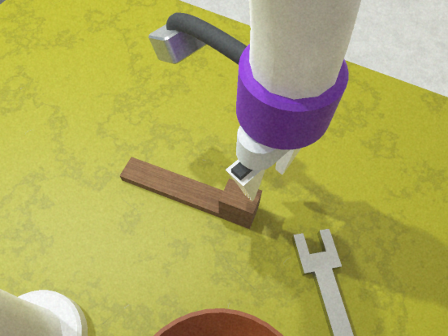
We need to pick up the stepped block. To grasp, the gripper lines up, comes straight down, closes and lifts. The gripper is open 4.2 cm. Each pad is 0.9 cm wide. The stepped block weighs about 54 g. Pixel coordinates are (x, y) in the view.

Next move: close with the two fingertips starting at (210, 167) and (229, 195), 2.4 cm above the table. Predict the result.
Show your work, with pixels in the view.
Way in: a finger hits the stepped block at (233, 185).
Answer: A finger hits the stepped block on the way in.
